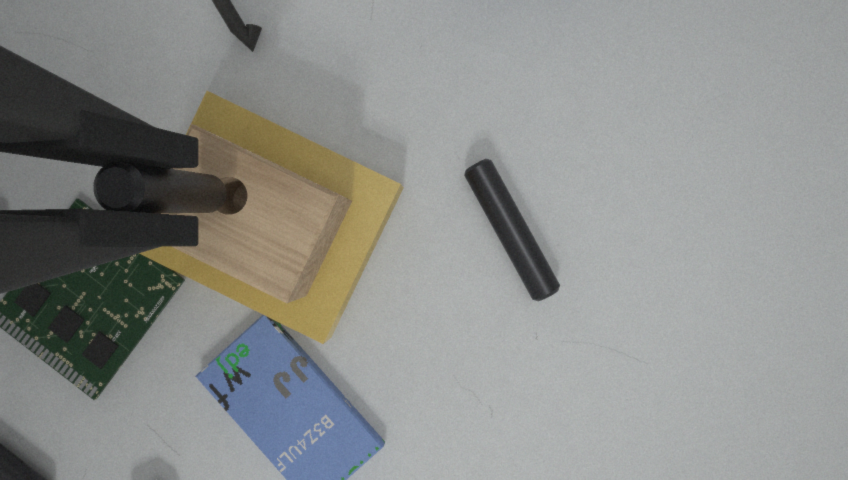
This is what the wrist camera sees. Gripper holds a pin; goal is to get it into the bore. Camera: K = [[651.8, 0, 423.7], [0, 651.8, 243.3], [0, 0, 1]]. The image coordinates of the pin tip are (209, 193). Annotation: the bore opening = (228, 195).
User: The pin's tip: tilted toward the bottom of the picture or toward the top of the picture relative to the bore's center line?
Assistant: Up
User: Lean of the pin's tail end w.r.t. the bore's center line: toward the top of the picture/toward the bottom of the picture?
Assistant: Down
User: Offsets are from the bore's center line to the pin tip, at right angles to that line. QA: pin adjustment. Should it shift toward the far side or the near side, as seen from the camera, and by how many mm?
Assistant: Near side, 3 mm
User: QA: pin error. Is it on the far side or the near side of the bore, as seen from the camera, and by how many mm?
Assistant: Far side, 3 mm
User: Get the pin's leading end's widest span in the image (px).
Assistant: 29 px
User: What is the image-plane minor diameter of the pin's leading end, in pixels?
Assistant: 28 px
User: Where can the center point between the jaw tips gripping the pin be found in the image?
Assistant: (162, 192)
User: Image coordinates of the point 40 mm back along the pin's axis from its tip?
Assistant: (133, 188)
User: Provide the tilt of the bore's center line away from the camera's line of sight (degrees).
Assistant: 19.2°
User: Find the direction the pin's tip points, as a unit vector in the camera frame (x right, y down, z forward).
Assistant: [0.04, -0.05, 1.00]
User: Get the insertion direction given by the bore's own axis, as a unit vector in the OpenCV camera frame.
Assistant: [0.04, 0.00, 1.00]
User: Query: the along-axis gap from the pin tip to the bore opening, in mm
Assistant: 6 mm
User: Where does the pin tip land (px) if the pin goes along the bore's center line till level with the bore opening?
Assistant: (218, 195)
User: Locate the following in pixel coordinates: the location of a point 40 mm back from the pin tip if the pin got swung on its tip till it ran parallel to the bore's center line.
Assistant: (133, 178)
